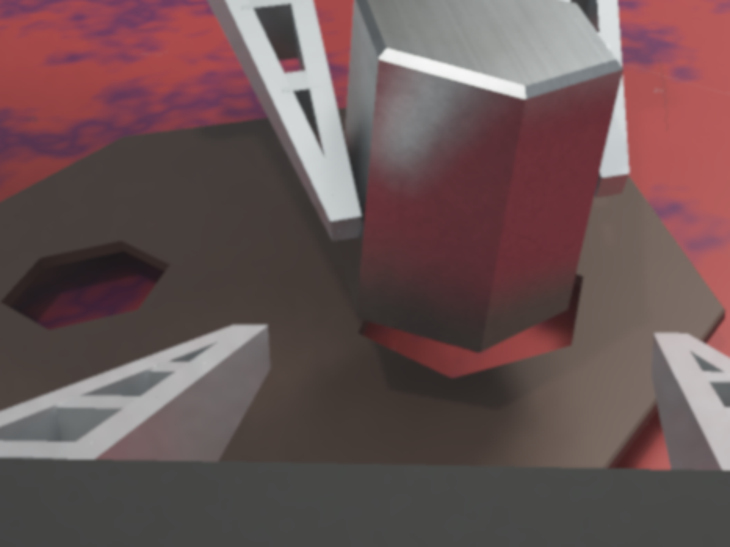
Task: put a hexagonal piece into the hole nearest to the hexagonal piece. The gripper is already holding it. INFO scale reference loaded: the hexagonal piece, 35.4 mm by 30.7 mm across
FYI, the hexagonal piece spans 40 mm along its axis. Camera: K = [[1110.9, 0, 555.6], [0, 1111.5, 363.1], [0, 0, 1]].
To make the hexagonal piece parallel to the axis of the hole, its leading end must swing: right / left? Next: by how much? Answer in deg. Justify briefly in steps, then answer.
Leading end at (450, 281)
30 mm back along its center line: (478, 94)
If it were straight, that would be at (434, 88)
The difference has a component of 43.4 px right
At about 7.69 px/mm, that's 43.4 / 7.69 = 5.6 mm
Its back end leans asin(5.6 / 30) = 11° that way, so its leading end points left
So: 11° right

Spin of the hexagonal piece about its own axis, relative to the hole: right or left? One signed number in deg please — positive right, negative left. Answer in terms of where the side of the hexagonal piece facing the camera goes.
24

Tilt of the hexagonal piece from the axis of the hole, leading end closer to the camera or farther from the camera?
farther

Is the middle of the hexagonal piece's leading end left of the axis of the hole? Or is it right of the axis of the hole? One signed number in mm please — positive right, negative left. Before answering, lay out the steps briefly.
Leading end at (450, 281), hole at (474, 303)
Gap along the axis ≈ 13.8 mm
Pushed straight in, it lands at (457, 356)
Its miss has a component of 21.2 px left
Scale that way ≈ 6.29 px/mm
Offset = 21.2 / 6.29 = 3.4 mm
So: -3.4

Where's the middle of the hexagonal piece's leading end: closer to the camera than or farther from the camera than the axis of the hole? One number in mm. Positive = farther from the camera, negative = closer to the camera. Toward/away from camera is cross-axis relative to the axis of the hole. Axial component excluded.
-13.9

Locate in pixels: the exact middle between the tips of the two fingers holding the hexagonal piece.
(483, 206)

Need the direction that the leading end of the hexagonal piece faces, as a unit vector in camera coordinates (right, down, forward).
[-0.18, 0.76, 0.62]

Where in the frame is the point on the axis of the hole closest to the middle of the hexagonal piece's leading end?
(469, 231)
